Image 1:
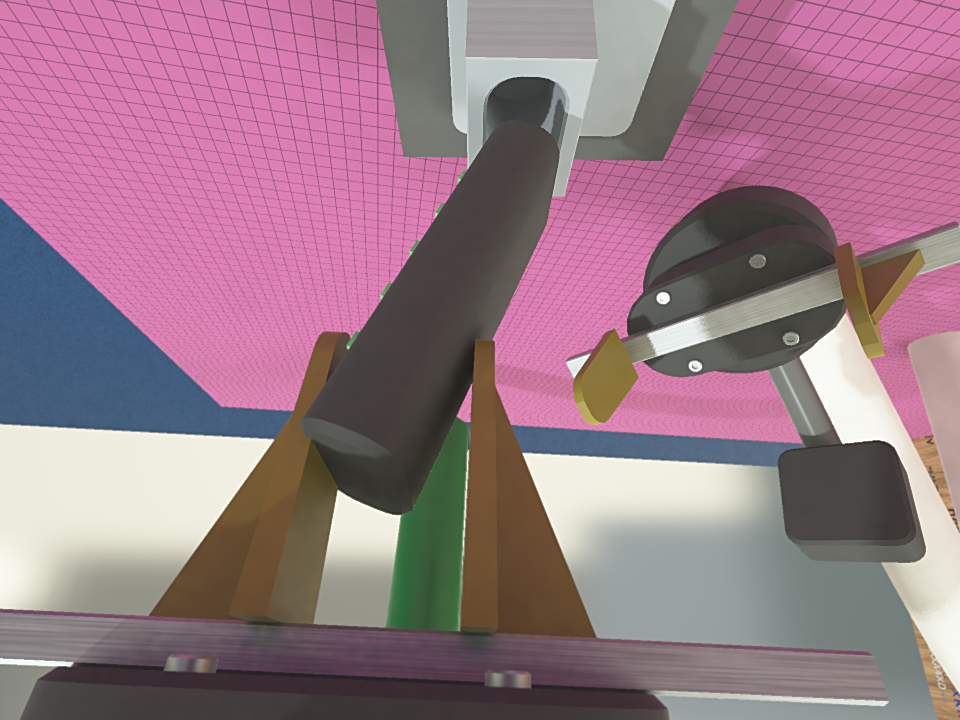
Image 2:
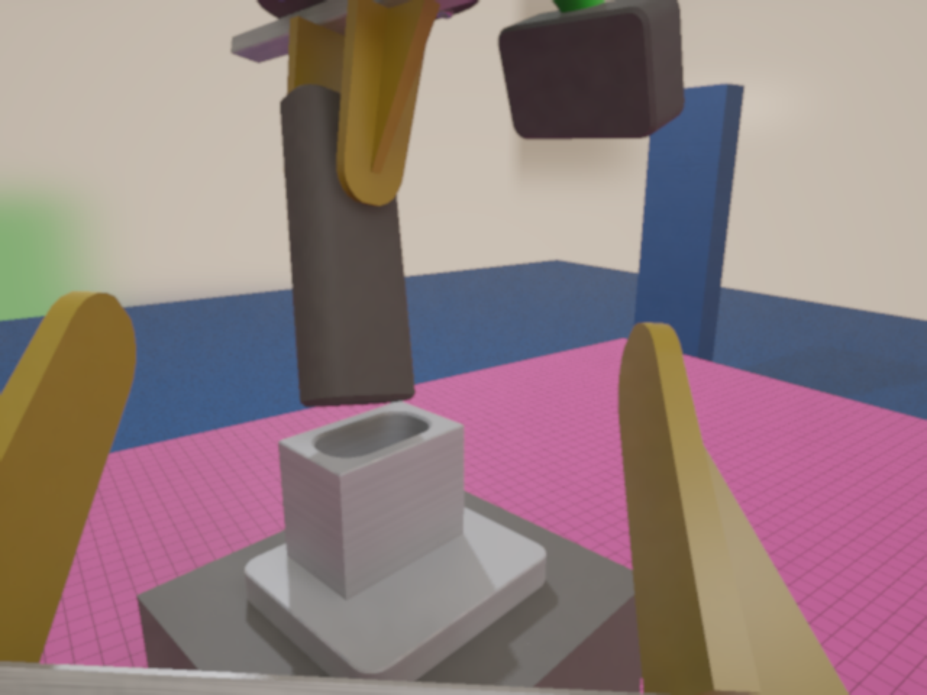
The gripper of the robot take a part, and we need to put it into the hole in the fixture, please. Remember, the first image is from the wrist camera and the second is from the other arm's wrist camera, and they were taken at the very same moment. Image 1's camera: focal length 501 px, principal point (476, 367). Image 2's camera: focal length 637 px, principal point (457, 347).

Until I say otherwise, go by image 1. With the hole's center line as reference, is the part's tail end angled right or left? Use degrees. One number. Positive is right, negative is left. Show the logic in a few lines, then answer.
Leading end at (521, 181)
50 mm back along its center line: (440, 328)
If it were straight, that would be at (524, 369)
The difference has a component of 79.4 px left
At about 4.86 px/mm, that's 79.4 / 4.86 = 16.3 mm
Its tail end leans asin(16.3 / 50) = 19° that way, so its leading end points right
Final answer: -19
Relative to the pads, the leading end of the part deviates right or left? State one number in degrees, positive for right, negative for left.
19
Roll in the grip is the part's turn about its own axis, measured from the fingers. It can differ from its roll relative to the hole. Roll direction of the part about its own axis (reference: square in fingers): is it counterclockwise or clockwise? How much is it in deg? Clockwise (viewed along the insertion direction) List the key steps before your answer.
Across its leading end, its midline runs from (494, 173) to (548, 188)
Square in the fingers, that would run from (494, 173) to (548, 188)
So it's rolled about 0°
Final answer: 0°
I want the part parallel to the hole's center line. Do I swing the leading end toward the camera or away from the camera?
Toward
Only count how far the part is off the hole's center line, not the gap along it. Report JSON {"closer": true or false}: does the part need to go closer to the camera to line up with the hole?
{"closer": true}
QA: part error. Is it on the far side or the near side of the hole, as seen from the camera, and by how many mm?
Far side, 4.0 mm
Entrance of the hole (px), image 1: (522, 139)
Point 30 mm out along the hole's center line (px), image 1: (524, 241)
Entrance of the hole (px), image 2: (373, 432)
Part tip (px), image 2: (360, 403)
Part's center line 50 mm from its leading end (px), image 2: (345, 221)
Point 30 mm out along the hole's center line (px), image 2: (370, 325)
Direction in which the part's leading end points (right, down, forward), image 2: [0.10, 0.99, -0.13]
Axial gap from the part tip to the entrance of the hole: 9.5 mm
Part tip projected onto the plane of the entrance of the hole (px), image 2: (361, 436)
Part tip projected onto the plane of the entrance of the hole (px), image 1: (520, 151)
